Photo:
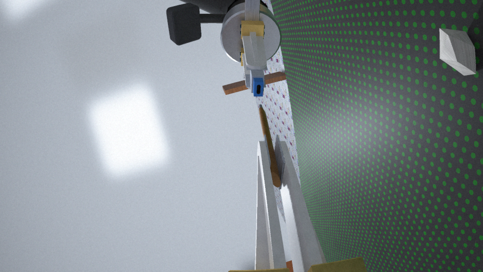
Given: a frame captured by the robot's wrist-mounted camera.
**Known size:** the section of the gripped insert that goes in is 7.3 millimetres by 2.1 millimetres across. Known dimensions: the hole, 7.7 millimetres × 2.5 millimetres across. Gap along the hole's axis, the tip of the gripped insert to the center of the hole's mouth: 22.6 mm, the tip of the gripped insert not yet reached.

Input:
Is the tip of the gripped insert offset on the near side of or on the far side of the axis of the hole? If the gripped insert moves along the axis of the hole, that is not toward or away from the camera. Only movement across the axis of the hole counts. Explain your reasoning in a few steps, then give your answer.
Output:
Tip at (261, 108), hole at (258, 89)
Gap along the axis ≈ 22.6 mm
Pushed straight in, it lands at (258, 94)
Its miss has a component of 4.6 px to the far side
Scale that way ≈ 1.15 px/mm
Offset = 4.6 / 1.15 = 4.0 mm
=> far side
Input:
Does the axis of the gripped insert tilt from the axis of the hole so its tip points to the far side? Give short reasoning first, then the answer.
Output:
Tip at (261, 108)
50 mm back along its center line: (270, 154)
If it were straight, that would be at (269, 156)
The difference has a component of 2.0 px to the near side
At about 1.42 px/mm, that's 2.0 / 1.42 = 1.4 mm
Its tail end leans asin(1.4 / 50) = 2° that way, so its tip points to the far side
=> yes
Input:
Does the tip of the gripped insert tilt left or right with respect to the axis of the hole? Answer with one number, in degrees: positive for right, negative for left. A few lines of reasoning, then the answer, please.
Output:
Tip at (261, 108)
50 mm back along its center line: (270, 154)
If it were straight, that would be at (269, 156)
The difference has a component of 1.1 px right
At about 1.92 px/mm, that's 1.1 / 1.92 = 0.6 mm
Its tail end leans asin(0.6 / 50) = 1° that way, so its tip points left
=> -1
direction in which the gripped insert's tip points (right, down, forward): [-0.02, -0.56, 0.83]
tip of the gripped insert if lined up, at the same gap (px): (261, 103)
